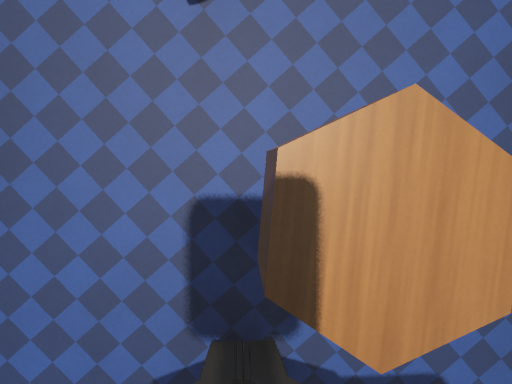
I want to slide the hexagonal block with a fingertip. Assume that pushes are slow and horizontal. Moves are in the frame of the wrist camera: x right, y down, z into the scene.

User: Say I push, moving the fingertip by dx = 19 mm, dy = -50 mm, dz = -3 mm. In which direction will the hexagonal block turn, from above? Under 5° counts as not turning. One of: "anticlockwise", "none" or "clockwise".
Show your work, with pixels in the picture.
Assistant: The push goes from (243, 369) to (300, 224).
In the picture, it goes mostly up.
The center of mass is at (372, 221). Projected to the push's height, it's at (357, 214).
The push's line passes left of the center of mass.
Pushing up, left of the center of mass, turns it clockwise.
Answer: clockwise
